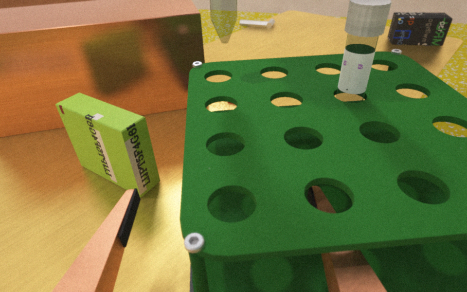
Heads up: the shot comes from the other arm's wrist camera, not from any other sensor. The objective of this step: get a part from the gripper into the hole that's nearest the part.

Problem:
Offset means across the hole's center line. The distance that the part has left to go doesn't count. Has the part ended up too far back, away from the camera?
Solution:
No

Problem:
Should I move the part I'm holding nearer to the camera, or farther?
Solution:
I should move it farther.
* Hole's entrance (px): [218, 75]
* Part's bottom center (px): [224, 42]
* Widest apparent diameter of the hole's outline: 28 px
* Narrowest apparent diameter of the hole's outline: 12 px
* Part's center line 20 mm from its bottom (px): [223, 6]
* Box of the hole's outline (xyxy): [204, 70, 232, 82]
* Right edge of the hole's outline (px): [232, 75]
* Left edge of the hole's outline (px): [204, 76]
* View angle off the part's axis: 75°
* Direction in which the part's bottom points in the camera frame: [0.02, 0.85, 0.53]
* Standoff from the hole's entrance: 24.6 mm
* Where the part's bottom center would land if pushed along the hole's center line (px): [226, 81]
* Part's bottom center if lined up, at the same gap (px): [215, 38]
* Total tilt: 5°
